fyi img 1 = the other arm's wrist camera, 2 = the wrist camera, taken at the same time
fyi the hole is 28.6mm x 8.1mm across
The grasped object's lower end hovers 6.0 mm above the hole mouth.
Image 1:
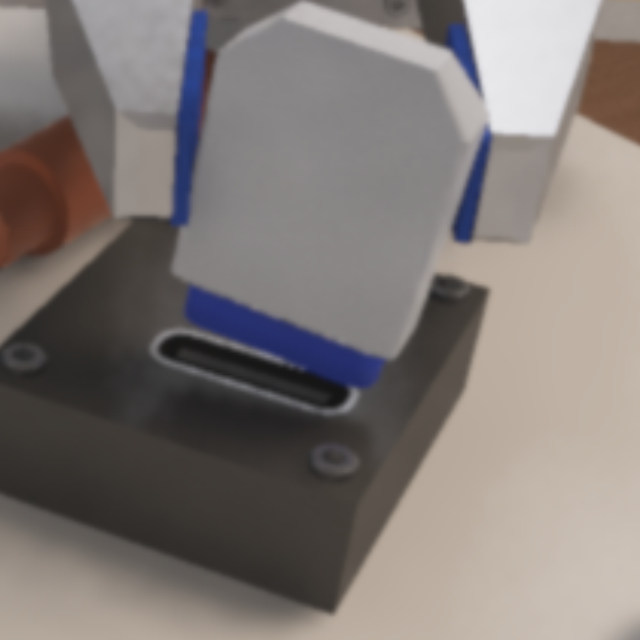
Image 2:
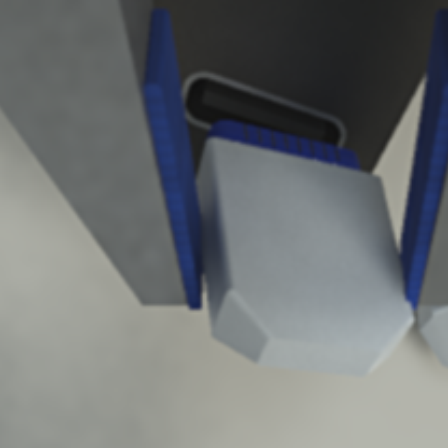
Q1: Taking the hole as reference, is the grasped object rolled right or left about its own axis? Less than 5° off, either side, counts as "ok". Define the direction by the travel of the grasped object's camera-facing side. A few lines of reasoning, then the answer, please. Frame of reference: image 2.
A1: Across its leading end, its midline runs from (206, 136) to (354, 170)
Matched to the hole, that would run from (207, 135) to (354, 171)
So it's rolled about 1° left
=> ok

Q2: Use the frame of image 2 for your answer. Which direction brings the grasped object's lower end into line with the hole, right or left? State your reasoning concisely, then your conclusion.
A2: Leading end at (283, 154), hole at (265, 120)
Gap along the axis ≈ 6.0 mm
Pushed straight in, it lands at (282, 129)
Its miss has a component of 17.3 px right
Scale that way ≈ 5.52 px/mm
Offset = 17.3 / 5.52 = 3.1 mm
=> Left

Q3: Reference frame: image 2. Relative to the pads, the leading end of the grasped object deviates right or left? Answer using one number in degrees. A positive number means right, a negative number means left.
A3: -8

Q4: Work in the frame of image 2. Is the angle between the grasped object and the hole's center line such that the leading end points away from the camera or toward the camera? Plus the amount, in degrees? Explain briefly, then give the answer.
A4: If it were straight, the grasped object would be seen about 39° from end-on
It's seen about 40° from end-on
Its back end leans 40 - 39 = 1° away from the camera, so its leading end points toward the camera
=> Toward, 1°

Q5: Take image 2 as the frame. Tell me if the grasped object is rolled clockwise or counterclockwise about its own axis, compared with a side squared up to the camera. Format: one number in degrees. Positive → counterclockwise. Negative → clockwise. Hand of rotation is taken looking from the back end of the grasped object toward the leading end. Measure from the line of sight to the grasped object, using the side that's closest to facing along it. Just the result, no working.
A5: -28

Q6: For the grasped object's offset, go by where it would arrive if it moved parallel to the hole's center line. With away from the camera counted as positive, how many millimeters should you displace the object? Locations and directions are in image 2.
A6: -1.8 mm

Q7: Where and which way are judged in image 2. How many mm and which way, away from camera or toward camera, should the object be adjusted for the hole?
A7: 1.8 mm toward the camera.

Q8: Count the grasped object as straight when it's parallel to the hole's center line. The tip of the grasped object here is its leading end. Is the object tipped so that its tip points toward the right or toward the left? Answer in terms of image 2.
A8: Its tip points toward the left.

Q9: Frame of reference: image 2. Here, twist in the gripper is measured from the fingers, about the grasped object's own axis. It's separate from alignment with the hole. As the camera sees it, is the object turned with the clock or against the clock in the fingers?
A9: with
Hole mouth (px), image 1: (252, 370)
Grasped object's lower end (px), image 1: (280, 343)
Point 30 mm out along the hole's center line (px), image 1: (280, 174)
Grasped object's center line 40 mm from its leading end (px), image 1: (358, 67)
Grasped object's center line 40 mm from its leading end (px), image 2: (316, 337)
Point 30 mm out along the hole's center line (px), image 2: (268, 250)
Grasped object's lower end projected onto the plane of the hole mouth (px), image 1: (274, 380)

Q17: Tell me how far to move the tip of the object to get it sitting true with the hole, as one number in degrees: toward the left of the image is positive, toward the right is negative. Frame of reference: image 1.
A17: -6°

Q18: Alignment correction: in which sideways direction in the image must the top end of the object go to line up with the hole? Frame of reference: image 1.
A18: Left

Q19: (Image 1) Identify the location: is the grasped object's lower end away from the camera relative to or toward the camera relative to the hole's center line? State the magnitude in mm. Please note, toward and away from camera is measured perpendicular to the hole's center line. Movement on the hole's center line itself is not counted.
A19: Toward, 1.6 mm

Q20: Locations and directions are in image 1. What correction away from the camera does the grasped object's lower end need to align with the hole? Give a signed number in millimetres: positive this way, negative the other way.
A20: 1.6
